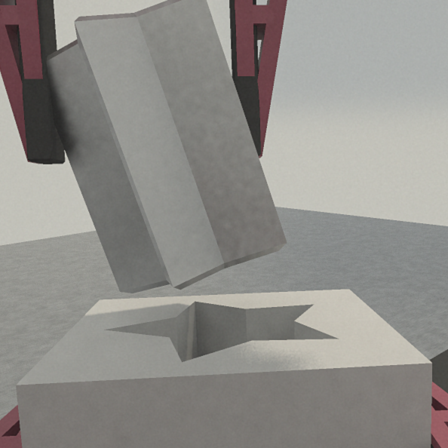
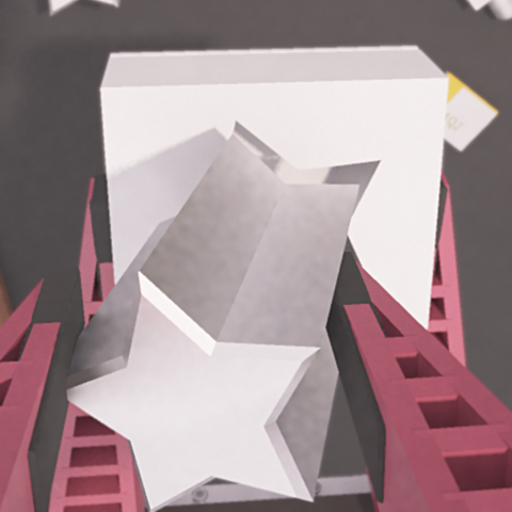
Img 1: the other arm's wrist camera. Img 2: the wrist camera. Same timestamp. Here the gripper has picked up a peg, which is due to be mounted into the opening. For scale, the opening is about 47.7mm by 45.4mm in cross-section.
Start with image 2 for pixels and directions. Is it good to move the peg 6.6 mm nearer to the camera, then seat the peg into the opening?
No. That move goes the wrong way. Swing the peg's tail end 16.6° to the right and 3.7° further from the camera, pivoting on its leading end. Move the peg 6.6 mm further from the camera. Then push it straight in.
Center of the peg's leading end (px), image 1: [211, 266]
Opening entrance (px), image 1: [227, 324]
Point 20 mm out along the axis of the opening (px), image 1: [223, 226]
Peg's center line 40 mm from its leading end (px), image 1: [144, 80]
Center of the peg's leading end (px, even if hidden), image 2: [266, 232]
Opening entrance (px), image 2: [276, 232]
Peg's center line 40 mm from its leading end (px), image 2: [208, 366]
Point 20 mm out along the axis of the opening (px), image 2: [288, 286]
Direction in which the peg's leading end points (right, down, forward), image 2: [0.21, -0.34, 0.91]
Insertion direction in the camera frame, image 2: [-0.08, -0.36, 0.93]
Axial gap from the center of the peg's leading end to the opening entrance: 11.2 mm
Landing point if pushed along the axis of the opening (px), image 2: [261, 204]
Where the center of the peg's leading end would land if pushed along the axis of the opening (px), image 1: [213, 317]

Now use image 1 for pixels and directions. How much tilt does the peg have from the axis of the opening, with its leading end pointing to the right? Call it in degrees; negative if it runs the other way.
17.0

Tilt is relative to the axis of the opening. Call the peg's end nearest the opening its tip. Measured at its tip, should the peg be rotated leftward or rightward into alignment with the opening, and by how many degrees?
Leftward, 17.0°
